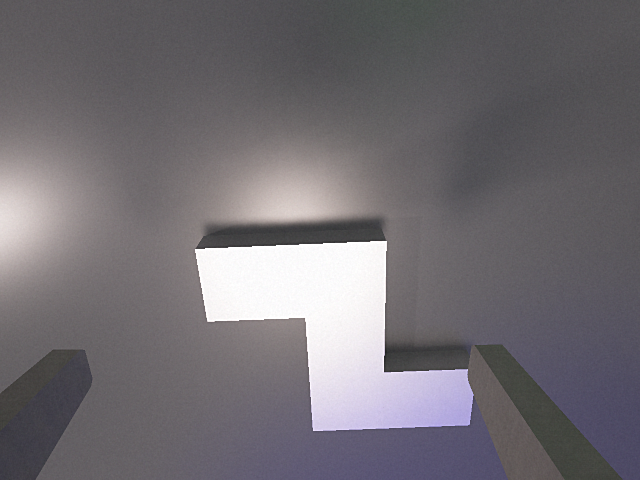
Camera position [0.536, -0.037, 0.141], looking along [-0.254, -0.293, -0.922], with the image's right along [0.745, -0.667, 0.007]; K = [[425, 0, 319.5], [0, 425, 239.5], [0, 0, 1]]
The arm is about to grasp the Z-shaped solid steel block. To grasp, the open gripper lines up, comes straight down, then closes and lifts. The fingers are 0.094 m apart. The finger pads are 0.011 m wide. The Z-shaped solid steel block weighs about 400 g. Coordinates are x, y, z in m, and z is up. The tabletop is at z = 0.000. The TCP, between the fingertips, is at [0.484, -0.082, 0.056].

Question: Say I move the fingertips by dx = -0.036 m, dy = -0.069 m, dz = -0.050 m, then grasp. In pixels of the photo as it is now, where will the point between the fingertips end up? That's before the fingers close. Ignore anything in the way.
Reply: [340, 429]

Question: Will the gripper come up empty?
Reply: Yes

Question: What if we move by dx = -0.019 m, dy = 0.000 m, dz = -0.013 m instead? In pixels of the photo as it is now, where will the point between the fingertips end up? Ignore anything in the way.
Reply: [233, 370]

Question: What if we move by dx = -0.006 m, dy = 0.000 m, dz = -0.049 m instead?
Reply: [278, 281]
